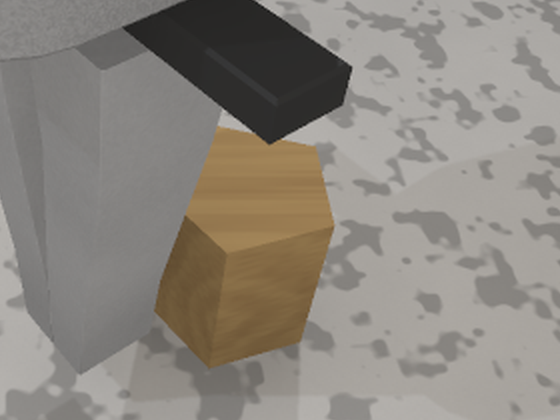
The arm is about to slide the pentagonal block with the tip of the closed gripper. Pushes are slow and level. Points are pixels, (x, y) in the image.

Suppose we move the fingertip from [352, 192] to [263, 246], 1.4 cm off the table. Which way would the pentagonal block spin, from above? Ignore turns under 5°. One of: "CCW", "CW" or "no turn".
no turn
